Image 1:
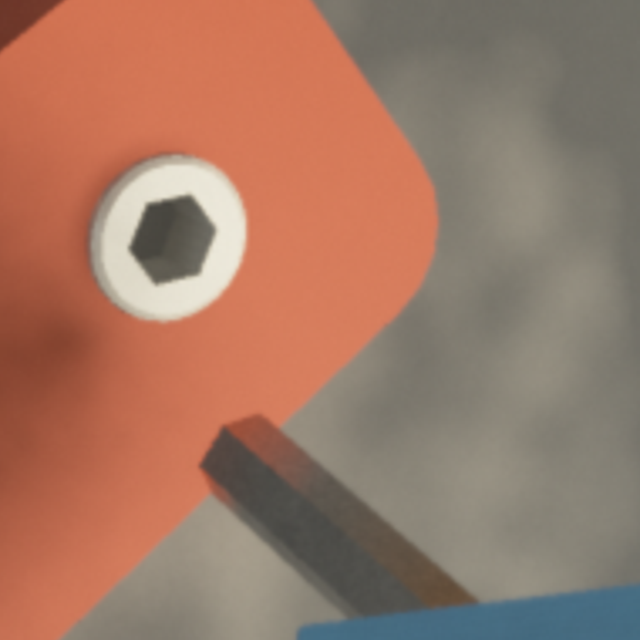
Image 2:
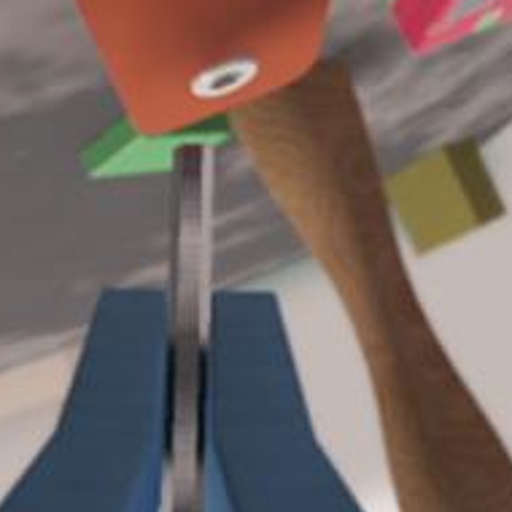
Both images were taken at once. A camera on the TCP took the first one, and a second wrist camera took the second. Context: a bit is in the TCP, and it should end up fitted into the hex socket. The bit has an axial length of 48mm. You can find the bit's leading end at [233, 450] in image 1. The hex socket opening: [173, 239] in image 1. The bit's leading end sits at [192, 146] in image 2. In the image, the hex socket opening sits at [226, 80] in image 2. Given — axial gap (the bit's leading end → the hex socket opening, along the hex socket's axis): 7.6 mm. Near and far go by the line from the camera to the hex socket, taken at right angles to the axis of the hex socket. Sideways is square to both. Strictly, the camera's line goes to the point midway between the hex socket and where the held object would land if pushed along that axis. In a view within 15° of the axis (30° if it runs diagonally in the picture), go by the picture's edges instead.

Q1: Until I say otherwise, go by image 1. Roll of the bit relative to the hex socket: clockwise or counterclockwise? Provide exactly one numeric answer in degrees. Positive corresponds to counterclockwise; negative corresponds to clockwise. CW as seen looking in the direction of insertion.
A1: -4

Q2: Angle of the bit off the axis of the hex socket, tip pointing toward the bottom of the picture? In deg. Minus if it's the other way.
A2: -9

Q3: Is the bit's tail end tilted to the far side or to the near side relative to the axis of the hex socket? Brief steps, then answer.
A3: If it were straight, the bit would be seen about 29° from end-on
It's seen about 51° from end-on
Its tail end leans 51 - 29 = 22° to the far side, so its tip points to the near side
Answer: far side
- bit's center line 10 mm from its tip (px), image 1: [360, 564]
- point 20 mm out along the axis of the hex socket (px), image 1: [350, 318]
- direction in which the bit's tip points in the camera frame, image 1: [-0.67, -0.33, 0.66]
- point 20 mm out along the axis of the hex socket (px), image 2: [293, 231]
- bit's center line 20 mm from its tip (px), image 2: [188, 329]
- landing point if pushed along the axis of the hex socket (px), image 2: [167, 87]
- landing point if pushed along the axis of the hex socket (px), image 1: [172, 412]
